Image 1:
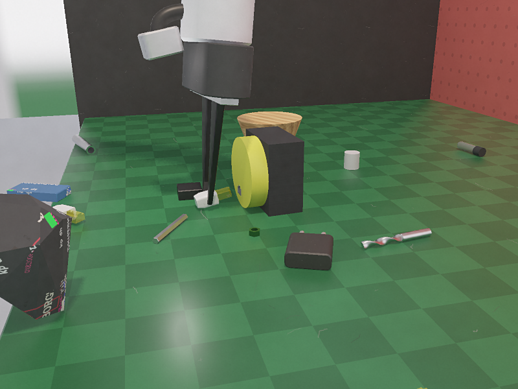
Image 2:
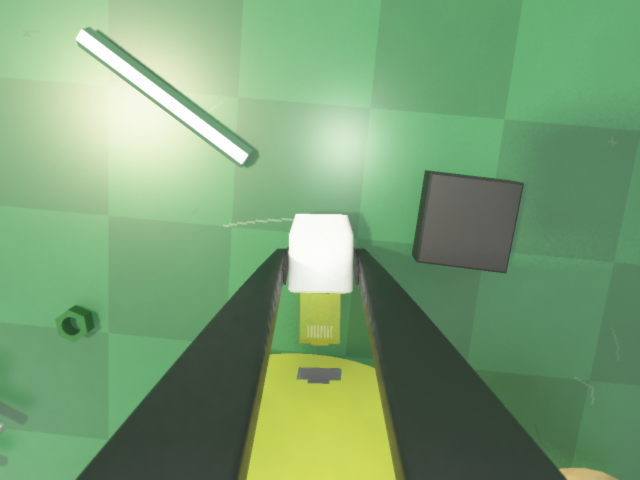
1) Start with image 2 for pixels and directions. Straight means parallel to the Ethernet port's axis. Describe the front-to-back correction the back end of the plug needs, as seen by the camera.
Leaning toward the camera

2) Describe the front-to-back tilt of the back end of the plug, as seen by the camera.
Leaning away from the camera

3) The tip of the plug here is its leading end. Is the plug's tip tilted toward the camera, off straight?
Yes.
